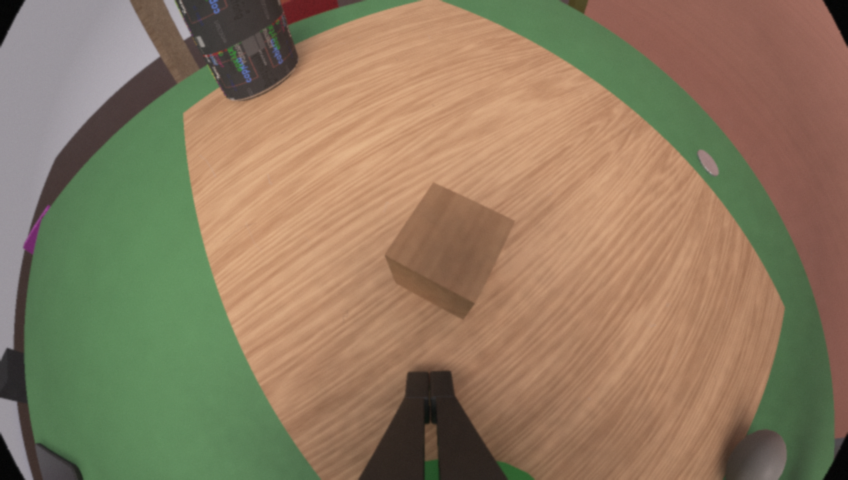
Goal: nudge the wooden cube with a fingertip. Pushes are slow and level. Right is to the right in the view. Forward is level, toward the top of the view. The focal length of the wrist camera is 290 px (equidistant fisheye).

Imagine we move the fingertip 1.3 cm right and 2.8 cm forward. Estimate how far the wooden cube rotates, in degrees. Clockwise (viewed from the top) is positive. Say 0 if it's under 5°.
-18
